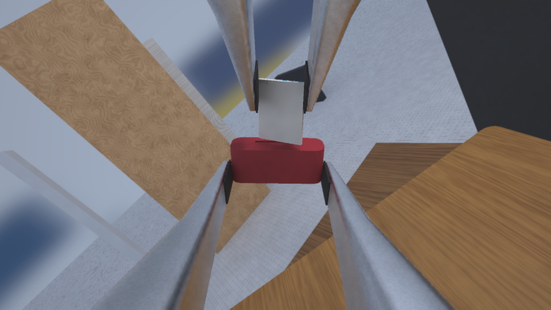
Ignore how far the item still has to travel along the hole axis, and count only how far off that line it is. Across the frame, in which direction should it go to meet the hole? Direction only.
left
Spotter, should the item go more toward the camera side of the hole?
No
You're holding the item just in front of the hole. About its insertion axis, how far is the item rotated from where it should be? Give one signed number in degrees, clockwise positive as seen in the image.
+22°
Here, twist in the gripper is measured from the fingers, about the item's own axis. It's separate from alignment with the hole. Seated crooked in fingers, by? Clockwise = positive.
+22°
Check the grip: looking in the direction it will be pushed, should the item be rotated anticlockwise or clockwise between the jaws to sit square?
It should be rotated anticlockwise between the jaws.
